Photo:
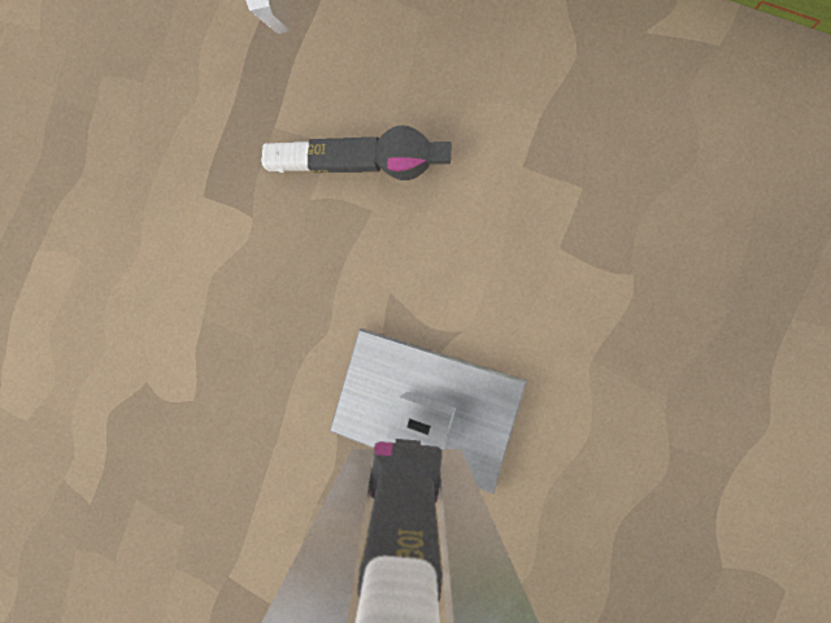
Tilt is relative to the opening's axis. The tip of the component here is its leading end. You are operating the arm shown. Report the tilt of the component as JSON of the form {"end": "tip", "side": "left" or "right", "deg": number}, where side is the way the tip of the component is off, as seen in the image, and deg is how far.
{"end": "tip", "side": "left", "deg": 12}
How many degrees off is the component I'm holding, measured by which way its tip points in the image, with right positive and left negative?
-12°
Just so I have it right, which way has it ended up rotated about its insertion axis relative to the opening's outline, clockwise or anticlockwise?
Anticlockwise
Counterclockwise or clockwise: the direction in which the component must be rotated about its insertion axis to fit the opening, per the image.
clockwise
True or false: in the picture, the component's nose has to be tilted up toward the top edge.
False
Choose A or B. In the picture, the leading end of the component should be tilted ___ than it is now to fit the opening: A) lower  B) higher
A
